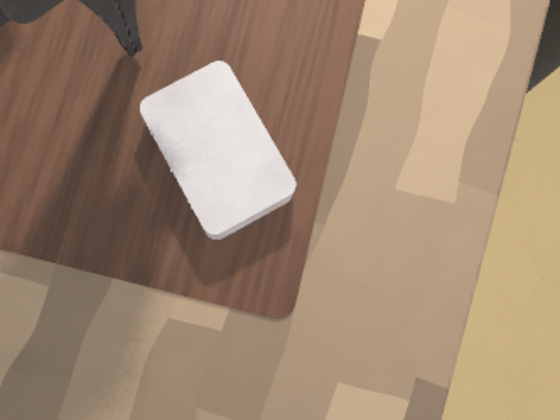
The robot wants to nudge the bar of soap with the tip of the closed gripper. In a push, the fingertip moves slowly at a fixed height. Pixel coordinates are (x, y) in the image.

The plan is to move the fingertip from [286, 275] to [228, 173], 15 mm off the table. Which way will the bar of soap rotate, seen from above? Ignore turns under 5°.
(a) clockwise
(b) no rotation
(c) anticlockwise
b
